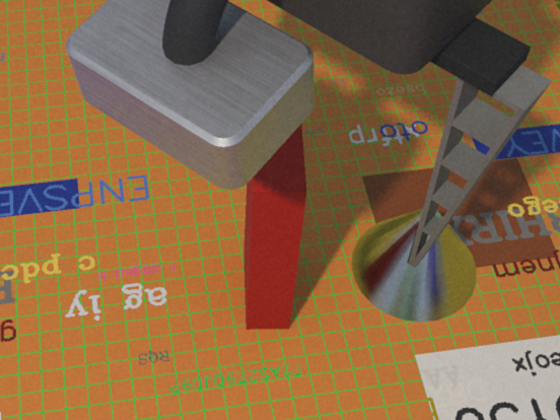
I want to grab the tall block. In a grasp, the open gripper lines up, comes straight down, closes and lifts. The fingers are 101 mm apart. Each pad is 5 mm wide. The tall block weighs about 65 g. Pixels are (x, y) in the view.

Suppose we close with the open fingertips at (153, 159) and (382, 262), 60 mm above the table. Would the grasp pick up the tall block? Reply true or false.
true
